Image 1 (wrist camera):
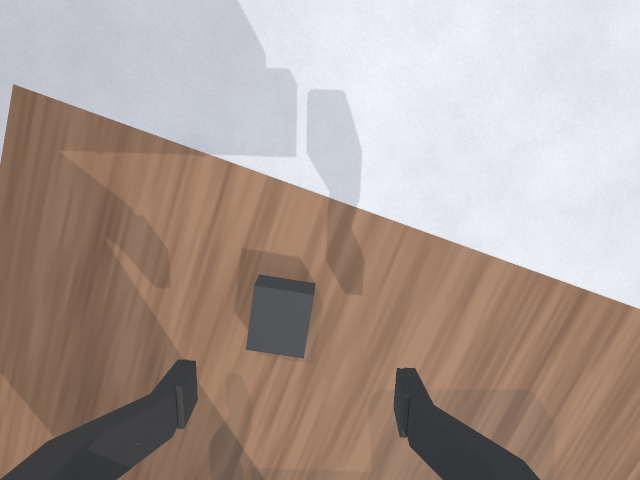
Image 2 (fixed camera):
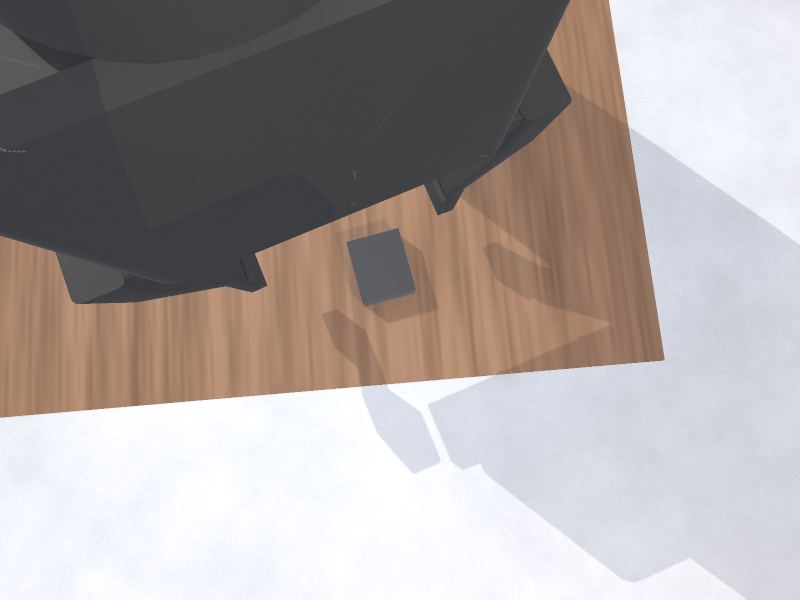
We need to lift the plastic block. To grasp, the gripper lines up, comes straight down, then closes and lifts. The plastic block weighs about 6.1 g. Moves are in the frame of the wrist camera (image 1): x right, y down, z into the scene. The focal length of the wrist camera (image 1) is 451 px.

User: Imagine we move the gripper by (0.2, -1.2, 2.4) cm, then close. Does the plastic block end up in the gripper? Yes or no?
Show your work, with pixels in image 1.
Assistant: Open fingertips: (218, 330) and (388, 336)
Their height above the table: 0.5 cm
Way in: clear.
The fingers overlap it by 0.7 cm from their tips.
Width at the pads: 2.2 cm
Once gripped, the pads press on it head-on.
Weight: about 6.1 g
Center of mass: (281, 316), 0.8 cm horizontally from the middle of where it's gripped
The pads can hold that.
Answer: Yes

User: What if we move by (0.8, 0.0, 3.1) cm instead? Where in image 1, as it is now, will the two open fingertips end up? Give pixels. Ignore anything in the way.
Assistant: (238, 356) and (402, 362)
